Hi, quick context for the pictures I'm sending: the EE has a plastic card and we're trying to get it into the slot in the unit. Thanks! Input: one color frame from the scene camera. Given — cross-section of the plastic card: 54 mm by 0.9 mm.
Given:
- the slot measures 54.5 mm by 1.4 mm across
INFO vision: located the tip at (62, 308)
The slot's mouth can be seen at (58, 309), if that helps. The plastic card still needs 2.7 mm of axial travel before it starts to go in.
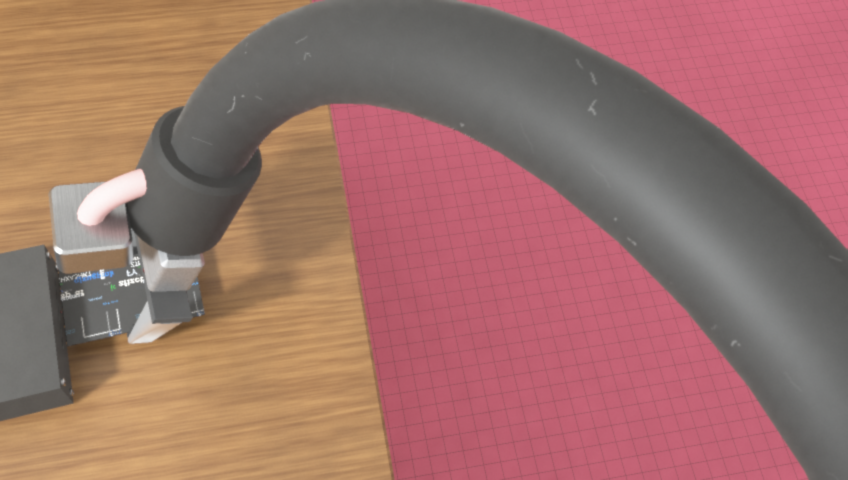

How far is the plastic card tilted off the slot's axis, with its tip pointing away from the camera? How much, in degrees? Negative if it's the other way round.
0
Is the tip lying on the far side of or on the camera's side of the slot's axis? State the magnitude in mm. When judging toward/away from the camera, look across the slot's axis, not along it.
Hard to tell from this view: probably between 10.0 mm to the camera's side and 3.0 mm to the far side. I'd look again from closer, or from another side.
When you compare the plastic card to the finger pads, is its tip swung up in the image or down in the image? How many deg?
up, 1°
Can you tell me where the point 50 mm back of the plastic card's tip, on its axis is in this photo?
(142, 290)
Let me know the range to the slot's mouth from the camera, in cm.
62.7 cm
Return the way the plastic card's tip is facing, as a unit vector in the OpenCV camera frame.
[-0.96, 0.22, -0.19]
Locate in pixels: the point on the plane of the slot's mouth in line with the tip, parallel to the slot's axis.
(58, 309)
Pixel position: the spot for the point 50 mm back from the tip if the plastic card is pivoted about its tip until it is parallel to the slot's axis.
(142, 290)
